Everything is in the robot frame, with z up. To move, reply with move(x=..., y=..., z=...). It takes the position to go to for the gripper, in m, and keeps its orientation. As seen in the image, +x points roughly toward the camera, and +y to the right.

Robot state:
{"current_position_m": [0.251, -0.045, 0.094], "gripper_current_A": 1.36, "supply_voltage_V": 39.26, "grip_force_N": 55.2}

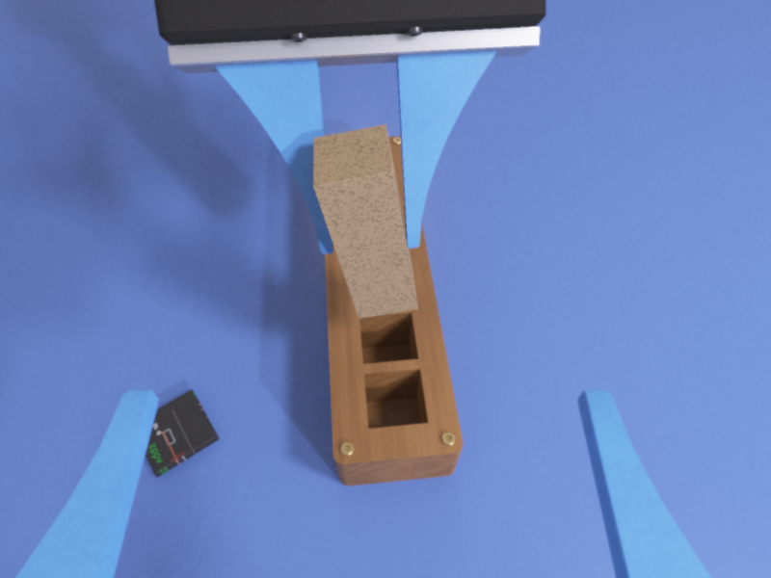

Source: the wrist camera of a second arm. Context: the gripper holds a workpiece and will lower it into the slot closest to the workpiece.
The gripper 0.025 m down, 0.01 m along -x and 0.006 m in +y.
move(x=0.241, y=-0.039, z=0.069)
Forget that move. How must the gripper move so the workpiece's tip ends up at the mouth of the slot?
move(x=0.251, y=-0.044, z=0.058)
